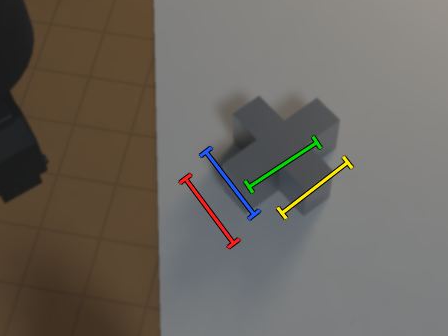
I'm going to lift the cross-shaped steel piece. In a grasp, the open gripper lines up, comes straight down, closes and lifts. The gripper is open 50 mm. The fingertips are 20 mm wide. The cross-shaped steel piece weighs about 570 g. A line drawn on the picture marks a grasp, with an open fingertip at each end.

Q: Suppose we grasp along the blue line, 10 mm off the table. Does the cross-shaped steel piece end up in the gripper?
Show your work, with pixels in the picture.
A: Open fingertips: (205, 151) and (254, 214)
Way in: clear.
The fingers overlap it by 22 mm from their tips.
Width at the pads: 20 mm
Once gripped, the pads press on it head-on.
Weight: about 570 g
Center of mass: (281, 155), 31 mm horizontally from the middle of where it's gripped
The pads can hold that.
Answer: Yes.
